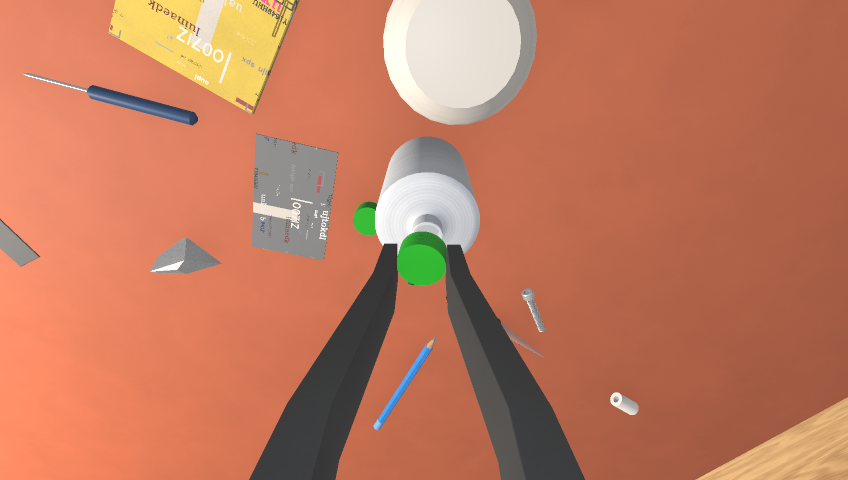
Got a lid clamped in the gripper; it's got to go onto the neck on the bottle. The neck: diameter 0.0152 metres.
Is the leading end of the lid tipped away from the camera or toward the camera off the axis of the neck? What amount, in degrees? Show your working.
Leading end at [423, 251]
10 mm back along its center line: [421, 264]
If it were straight, that would be at [423, 262]
The difference has a component of 1.5 px away from the camera
At about 2.0 px/mm, that's 1.5 / 2.0 = 0.8 mm
Its back end leans asin(0.8 / 10) = 5° that way, so its leading end points toward the camera
Answer: Toward, 5 degrees
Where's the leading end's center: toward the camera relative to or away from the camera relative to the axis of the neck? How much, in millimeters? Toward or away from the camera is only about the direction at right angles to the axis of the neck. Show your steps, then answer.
Leading end at [423, 251], neck at [427, 236]
Gap along the axis ≈ 13.9 mm
Pushed straight on, it lands at [423, 237]
Its miss has a component of 0.8 px away from the camera
Scale that way ≈ 1.85 px/mm
Offset = 0.8 / 1.85 = 0.4 mm
Answer: Away, 0.4 mm
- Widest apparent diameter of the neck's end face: 31 px
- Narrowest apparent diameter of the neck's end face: 28 px
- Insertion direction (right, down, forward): [0.00, -0.46, 0.89]
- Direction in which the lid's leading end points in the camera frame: [0.11, -0.53, 0.84]
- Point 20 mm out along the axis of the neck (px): [427, 257]
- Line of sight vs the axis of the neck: 27 degrees
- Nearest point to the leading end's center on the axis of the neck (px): [427, 250]
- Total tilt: 8 degrees
